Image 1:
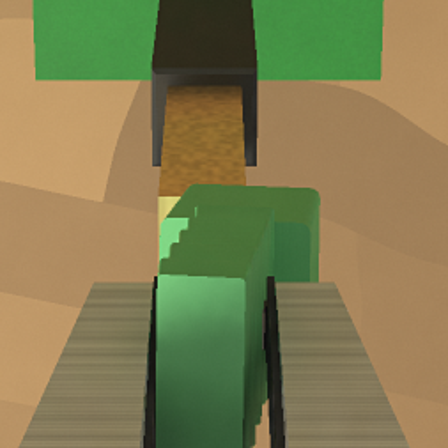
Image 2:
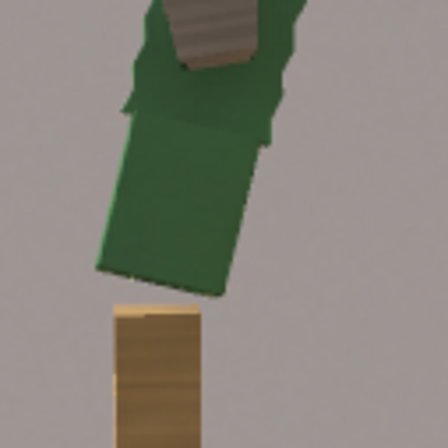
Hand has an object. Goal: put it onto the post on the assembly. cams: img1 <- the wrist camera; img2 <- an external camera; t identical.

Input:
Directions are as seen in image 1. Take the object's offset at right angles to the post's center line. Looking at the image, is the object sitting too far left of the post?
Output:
No

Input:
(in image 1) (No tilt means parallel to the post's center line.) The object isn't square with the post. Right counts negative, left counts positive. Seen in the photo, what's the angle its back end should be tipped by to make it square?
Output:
-7°

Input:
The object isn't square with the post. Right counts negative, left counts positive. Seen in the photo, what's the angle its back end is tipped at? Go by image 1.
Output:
7°

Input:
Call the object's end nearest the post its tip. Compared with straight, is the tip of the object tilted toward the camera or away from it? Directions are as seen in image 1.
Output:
The tip is tilted 14° away from the camera.

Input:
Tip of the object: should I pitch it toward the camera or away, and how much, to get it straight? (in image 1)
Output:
Toward, 14°
